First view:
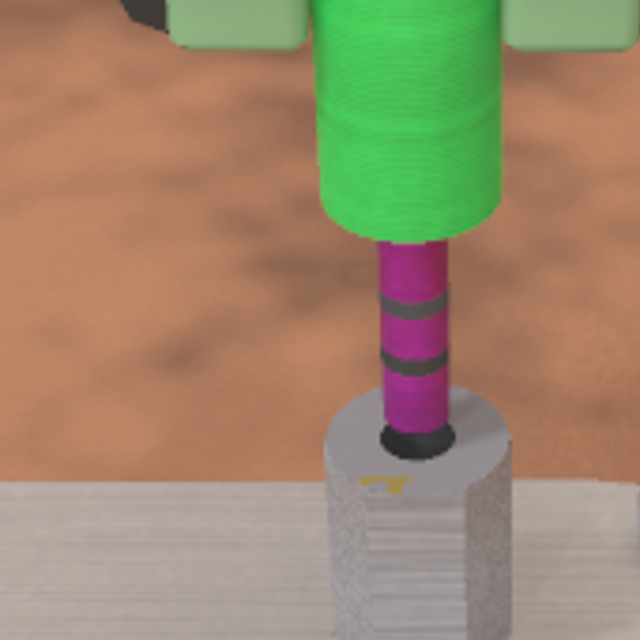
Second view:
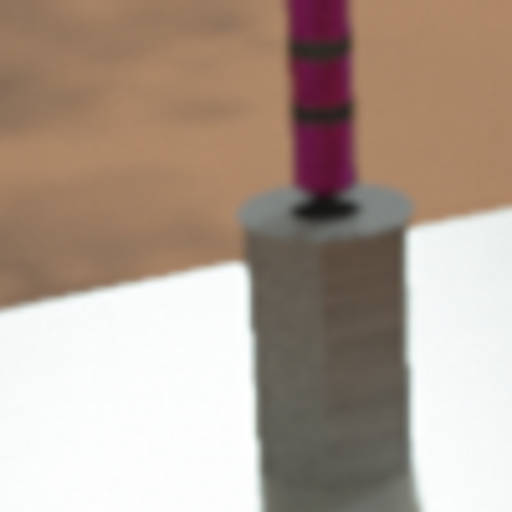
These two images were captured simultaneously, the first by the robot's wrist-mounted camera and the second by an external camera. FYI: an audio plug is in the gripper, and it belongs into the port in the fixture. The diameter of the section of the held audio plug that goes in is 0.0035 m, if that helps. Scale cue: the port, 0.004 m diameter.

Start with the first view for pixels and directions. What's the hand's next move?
It's lined up and straight, so guide it straight in.
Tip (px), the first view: x=417, y=420
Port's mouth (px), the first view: x=417, y=437
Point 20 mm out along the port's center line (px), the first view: x=408, y=104
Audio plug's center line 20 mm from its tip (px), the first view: x=408, y=83
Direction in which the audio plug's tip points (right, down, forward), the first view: [0.01, 0.79, 0.61]
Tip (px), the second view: x=325, y=192
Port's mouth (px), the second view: x=325, y=211
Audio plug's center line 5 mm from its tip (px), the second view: x=321, y=100
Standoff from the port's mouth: 1 mm
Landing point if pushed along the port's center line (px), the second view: x=326, y=211
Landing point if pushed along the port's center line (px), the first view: x=417, y=436
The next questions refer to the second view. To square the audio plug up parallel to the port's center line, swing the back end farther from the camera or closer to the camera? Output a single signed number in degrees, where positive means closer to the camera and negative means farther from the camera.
0
